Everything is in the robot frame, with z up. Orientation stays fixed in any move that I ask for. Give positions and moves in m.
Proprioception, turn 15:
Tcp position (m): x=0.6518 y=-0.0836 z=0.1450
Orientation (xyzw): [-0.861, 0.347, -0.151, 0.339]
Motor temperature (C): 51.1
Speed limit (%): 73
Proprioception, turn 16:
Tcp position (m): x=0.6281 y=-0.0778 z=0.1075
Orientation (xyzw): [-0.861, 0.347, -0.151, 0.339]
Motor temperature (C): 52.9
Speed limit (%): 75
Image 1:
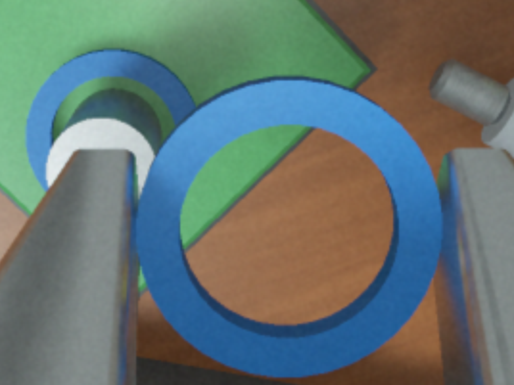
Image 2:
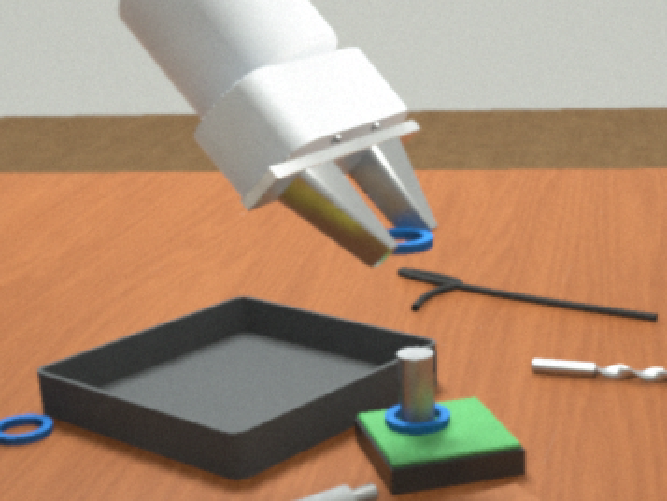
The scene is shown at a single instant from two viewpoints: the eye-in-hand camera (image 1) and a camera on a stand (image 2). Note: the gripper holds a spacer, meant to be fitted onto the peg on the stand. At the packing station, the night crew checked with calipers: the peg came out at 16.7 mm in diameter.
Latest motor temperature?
52.9 C
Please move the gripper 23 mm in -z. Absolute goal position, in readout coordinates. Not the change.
x=0.6281 y=-0.0778 z=0.0845
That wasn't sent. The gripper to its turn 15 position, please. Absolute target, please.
x=0.6518 y=-0.0836 z=0.1450
